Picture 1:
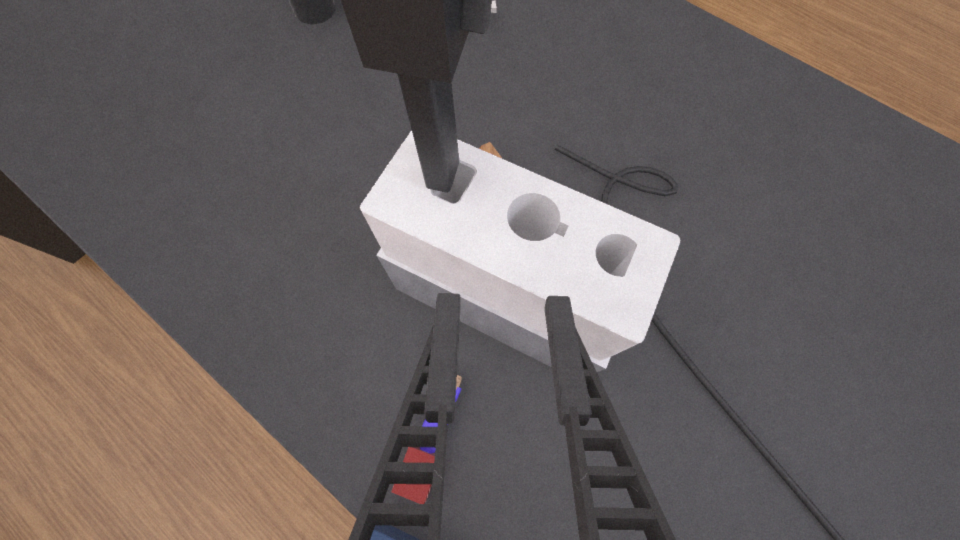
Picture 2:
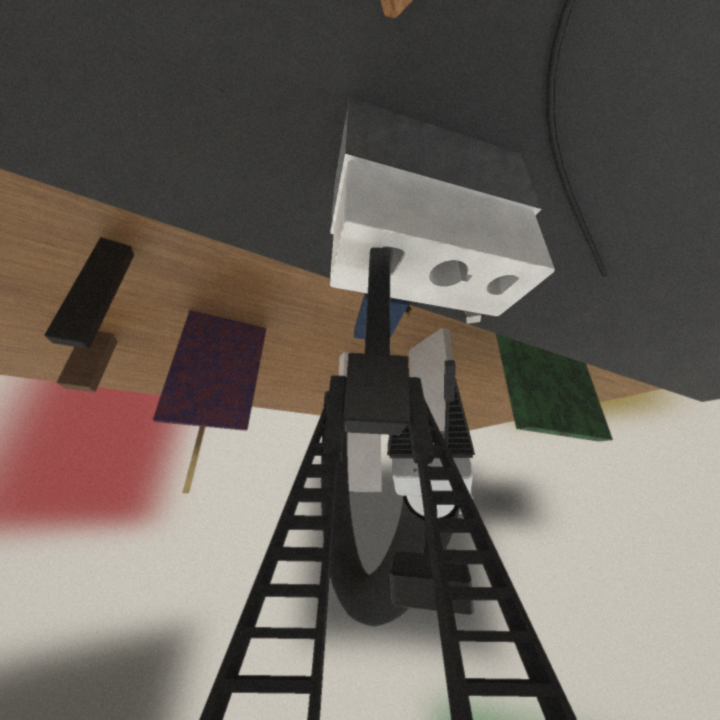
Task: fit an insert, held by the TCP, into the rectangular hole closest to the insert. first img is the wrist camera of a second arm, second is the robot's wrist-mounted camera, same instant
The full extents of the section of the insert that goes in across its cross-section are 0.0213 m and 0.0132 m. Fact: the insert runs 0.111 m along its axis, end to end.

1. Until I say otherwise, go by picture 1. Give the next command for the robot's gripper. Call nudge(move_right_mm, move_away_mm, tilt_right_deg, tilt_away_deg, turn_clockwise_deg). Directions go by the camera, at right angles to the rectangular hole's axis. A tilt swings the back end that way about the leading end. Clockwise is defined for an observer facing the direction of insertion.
nudge(5.2, -4.3, 2, -1, 13)
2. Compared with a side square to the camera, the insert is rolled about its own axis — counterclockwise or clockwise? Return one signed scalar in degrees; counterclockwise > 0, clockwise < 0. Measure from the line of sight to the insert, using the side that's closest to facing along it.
-24
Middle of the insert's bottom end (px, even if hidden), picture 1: [442, 173]
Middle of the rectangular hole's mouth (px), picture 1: [453, 180]
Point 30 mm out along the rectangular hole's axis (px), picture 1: [450, 143]
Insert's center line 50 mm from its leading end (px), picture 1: [430, 103]
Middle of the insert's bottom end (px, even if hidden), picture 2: [379, 259]
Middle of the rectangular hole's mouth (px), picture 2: [388, 261]
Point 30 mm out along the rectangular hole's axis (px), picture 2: [389, 298]
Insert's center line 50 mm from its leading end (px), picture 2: [377, 323]
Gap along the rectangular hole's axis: 0 mm
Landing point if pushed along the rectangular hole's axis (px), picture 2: [379, 259]
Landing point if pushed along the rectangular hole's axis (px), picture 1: [442, 174]
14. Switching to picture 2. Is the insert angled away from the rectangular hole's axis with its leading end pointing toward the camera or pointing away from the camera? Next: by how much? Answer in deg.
Away, 1°
